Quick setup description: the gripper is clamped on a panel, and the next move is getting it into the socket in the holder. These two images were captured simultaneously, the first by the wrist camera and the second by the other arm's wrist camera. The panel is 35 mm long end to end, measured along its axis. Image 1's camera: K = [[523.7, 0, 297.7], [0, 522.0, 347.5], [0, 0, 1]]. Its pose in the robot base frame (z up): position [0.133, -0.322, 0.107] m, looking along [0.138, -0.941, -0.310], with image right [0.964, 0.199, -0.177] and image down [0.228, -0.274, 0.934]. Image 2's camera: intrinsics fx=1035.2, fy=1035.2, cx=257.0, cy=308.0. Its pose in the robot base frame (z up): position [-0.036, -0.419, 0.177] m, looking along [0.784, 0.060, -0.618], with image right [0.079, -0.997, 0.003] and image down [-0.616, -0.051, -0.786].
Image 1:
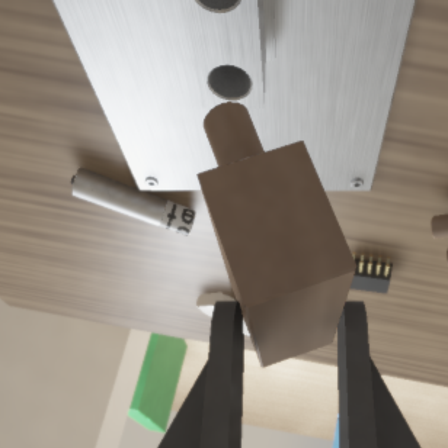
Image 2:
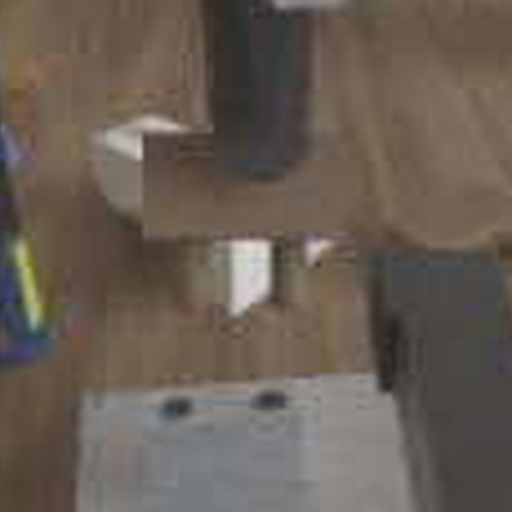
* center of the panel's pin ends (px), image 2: (239, 308)
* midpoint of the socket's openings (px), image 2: (220, 403)
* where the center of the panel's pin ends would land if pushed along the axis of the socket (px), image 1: (236, 61)
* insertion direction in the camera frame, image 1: [0.00, -0.95, 0.31]
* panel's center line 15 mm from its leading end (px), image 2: (240, 234)
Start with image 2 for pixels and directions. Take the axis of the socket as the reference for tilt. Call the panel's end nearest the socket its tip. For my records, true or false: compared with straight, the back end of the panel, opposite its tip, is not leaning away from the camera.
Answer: False
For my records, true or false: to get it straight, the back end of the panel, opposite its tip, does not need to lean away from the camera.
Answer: True
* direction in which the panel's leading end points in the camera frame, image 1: [-0.35, -0.91, 0.22]
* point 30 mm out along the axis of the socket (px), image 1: (215, 179)
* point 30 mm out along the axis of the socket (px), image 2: (215, 275)
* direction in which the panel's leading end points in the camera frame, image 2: [-0.02, 0.99, 0.13]
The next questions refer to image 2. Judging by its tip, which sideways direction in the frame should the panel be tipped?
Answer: Right
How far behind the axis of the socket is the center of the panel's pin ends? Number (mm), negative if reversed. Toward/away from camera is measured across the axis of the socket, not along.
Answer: 2.1
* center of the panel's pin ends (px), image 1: (231, 153)
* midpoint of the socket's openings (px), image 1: (223, 40)
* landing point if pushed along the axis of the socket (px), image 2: (241, 397)
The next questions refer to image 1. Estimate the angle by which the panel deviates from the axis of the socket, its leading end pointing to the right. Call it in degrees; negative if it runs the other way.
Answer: -21
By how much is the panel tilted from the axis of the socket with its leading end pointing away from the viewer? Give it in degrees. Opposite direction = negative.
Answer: -1
